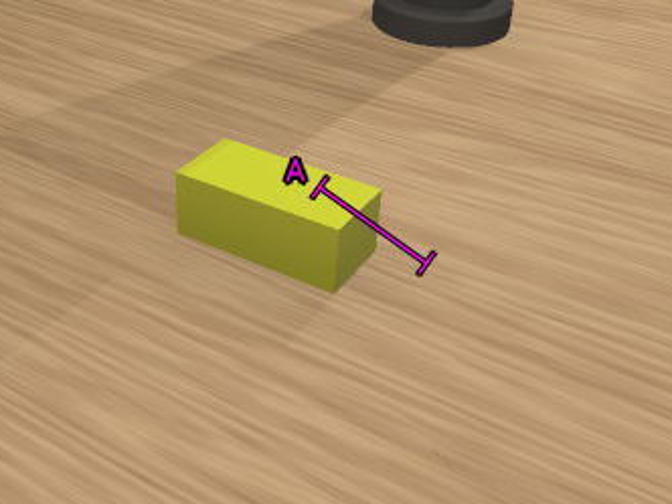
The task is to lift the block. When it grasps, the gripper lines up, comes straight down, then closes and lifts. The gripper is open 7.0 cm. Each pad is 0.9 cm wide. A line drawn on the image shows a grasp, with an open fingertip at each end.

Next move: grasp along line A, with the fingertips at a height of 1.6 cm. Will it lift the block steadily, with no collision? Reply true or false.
false
